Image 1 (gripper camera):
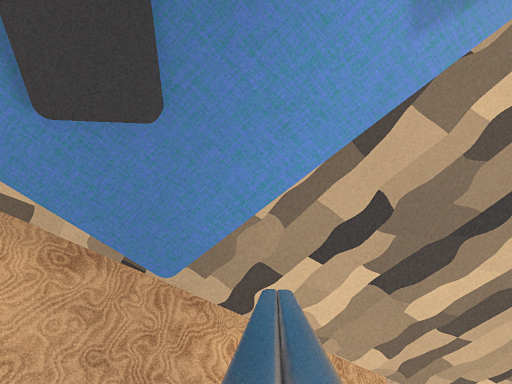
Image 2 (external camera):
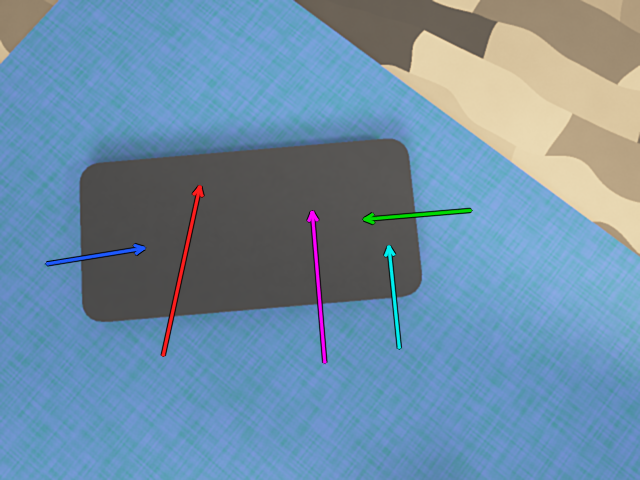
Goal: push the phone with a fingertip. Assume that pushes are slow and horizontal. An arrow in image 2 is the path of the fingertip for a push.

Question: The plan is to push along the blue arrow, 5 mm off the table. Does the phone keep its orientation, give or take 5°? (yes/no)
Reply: yes
